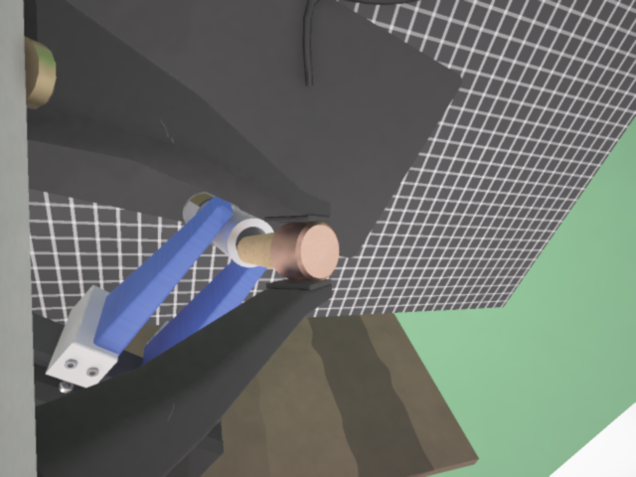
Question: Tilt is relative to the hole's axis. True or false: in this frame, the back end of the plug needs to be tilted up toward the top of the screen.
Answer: False
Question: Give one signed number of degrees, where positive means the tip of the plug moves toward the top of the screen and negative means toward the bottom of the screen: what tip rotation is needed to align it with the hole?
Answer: 10.4
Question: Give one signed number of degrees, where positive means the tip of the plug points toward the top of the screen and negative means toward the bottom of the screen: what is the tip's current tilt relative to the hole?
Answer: -10.4
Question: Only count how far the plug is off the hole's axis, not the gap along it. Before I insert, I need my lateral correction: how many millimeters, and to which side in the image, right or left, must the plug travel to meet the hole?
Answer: 5.0 mm, right
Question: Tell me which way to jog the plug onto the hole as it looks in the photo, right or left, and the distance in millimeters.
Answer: Right, 5.0 millimeters
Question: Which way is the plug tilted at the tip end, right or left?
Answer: Left
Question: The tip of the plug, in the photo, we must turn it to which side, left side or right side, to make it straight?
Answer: right
